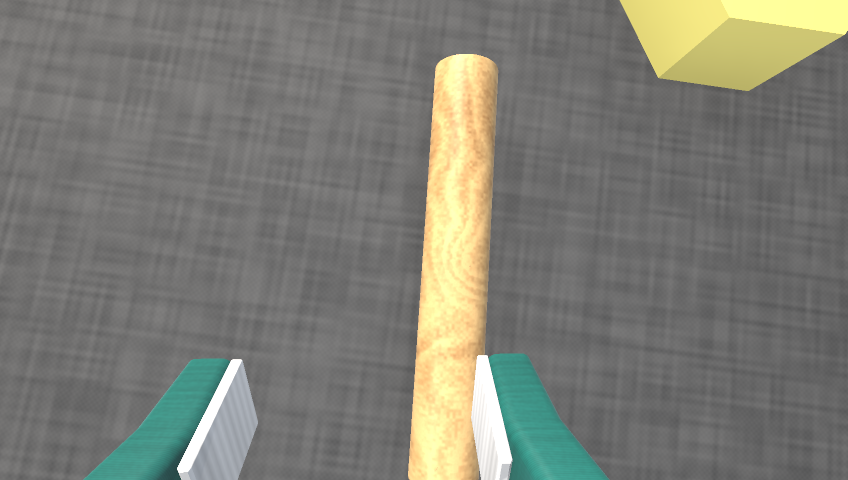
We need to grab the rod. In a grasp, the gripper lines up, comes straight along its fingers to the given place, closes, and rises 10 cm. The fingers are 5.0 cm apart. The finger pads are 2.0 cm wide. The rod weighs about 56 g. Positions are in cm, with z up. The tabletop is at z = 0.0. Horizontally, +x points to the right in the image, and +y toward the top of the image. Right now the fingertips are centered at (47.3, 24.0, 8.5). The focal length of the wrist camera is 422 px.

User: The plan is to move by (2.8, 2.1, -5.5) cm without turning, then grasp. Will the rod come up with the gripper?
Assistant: No

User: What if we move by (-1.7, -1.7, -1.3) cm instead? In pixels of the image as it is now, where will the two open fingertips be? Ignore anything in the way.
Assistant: (195, 452) and (398, 447)
